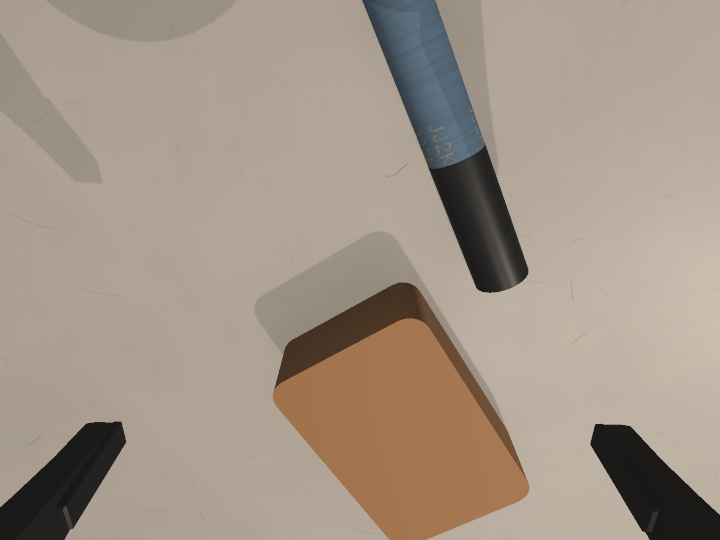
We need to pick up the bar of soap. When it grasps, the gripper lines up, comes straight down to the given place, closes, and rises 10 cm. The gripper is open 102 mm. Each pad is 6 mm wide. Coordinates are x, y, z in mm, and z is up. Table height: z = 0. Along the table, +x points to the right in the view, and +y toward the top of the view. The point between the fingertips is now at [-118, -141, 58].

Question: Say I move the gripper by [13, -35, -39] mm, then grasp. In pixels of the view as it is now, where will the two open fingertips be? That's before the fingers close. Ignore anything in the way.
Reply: [240, 430] and [557, 431]

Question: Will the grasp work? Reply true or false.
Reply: true

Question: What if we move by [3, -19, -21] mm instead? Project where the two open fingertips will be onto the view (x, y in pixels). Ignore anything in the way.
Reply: [183, 432] and [556, 434]

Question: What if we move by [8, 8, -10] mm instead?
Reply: [171, 371] and [612, 373]

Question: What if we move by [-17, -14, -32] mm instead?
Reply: [126, 392] and [477, 393]

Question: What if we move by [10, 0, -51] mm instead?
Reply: [229, 318] and [553, 319]

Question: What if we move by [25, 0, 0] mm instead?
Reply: [237, 430] and [703, 433]
